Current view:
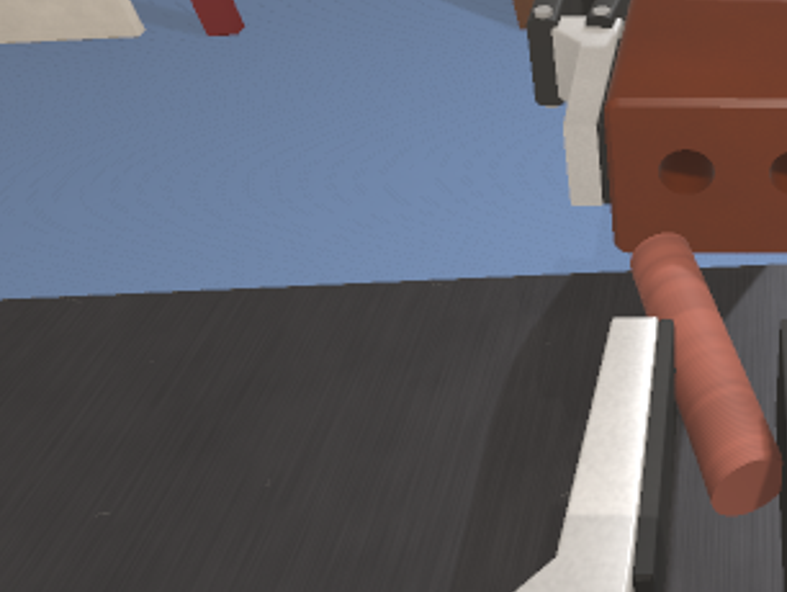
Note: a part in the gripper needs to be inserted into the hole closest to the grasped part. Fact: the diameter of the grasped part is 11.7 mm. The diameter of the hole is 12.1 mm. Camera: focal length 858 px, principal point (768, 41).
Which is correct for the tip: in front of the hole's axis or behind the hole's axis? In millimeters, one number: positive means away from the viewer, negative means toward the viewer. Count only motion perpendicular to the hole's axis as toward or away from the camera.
1
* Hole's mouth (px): (686, 172)
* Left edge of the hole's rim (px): (658, 170)
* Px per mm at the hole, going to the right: 4.7
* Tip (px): (660, 257)
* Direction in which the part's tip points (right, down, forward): [-0.36, -0.46, 0.81]
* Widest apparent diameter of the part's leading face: 63 px
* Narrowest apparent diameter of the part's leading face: 44 px
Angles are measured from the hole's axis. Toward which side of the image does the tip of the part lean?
Left
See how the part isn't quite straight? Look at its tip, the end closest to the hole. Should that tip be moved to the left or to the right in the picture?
Right
